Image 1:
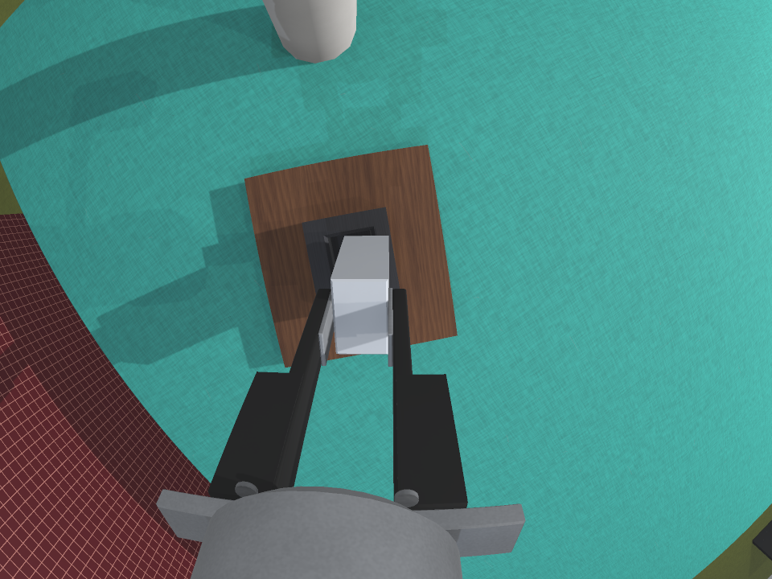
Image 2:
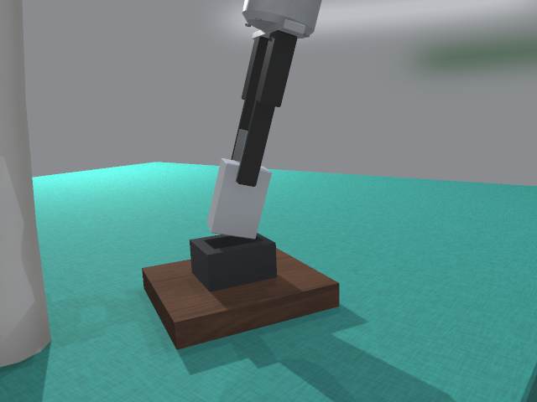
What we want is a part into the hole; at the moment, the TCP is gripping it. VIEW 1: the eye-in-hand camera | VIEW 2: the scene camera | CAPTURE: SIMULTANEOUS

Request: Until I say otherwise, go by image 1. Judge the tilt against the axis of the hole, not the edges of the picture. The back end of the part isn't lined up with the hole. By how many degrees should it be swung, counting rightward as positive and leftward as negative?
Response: +4.8°
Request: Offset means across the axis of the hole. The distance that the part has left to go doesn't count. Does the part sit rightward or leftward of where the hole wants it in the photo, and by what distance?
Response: Rightward, 7.1 mm
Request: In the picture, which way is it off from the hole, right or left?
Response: right
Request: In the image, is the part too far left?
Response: No
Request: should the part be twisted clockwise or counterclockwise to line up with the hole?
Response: counterclockwise
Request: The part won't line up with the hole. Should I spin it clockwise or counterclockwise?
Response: Spin it 9.1° counterclockwise.
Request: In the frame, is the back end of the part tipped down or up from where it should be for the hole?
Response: down
